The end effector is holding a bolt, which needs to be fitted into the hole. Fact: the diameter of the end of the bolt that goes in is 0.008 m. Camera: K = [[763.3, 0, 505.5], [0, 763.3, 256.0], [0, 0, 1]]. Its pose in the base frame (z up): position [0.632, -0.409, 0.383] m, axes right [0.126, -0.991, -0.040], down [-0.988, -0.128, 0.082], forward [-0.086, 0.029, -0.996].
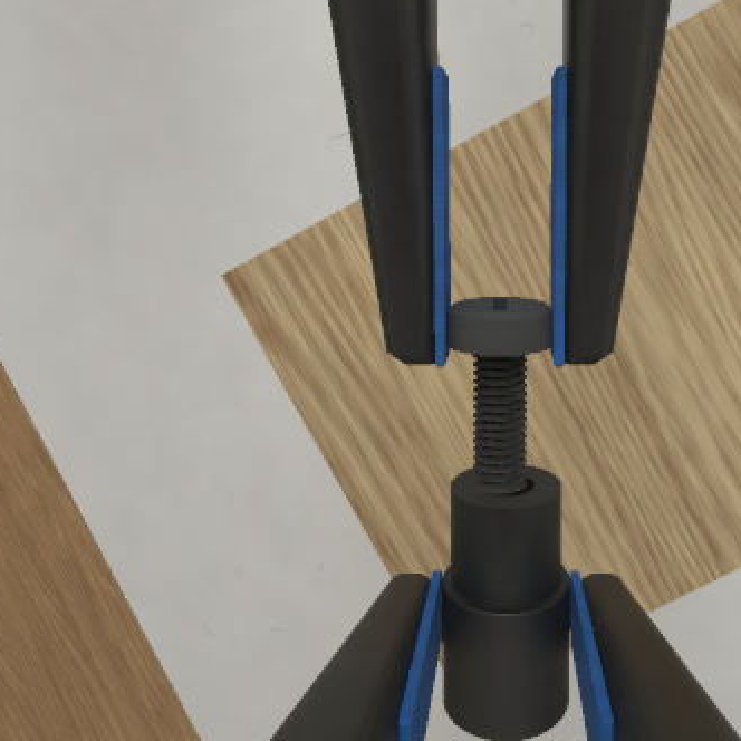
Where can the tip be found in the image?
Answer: (499, 484)
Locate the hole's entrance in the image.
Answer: (506, 484)
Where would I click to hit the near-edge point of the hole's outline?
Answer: (506, 496)
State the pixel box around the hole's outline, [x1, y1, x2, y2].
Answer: [477, 473, 534, 496]
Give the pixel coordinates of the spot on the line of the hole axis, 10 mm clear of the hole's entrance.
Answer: (506, 424)
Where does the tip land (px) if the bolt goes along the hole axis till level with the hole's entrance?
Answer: (499, 510)
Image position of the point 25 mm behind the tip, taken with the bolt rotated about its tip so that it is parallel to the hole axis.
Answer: (499, 318)
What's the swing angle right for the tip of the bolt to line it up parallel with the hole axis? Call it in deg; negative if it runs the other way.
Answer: 0
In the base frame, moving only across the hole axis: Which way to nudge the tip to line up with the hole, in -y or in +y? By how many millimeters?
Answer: -y, 0.5 mm
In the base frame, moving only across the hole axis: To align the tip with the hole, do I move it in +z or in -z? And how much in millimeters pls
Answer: -z, 9.6 mm
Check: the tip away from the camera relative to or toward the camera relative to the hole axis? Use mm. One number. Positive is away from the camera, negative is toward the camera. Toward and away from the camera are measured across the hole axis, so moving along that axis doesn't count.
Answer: -9.5
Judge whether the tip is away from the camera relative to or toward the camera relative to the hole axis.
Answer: toward
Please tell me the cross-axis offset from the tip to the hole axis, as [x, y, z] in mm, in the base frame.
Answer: [0.3, -0.5, -9.6]
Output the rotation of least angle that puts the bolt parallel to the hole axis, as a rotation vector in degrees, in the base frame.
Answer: [0, 0, 0]
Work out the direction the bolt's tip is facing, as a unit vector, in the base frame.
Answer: [-0.99, -0.12, -0.03]
